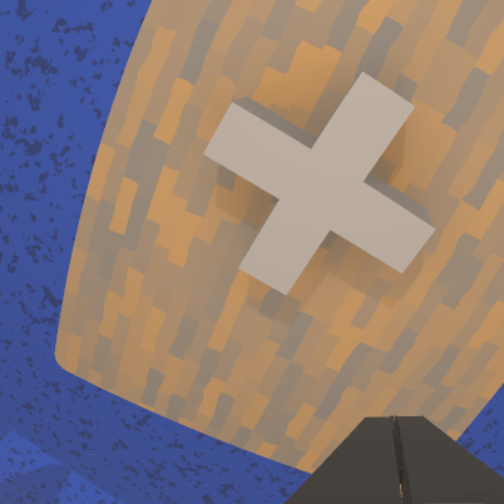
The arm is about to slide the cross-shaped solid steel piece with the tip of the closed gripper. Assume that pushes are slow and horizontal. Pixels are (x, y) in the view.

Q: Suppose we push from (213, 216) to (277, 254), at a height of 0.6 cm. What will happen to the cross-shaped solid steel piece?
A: It slides, and turns counterclockwise by about 30° (seen from above).
